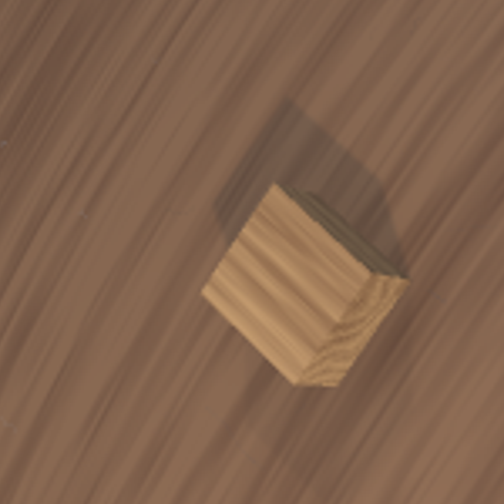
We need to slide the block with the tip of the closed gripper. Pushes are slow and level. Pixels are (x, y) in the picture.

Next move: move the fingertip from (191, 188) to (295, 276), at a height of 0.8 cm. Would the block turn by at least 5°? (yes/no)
no
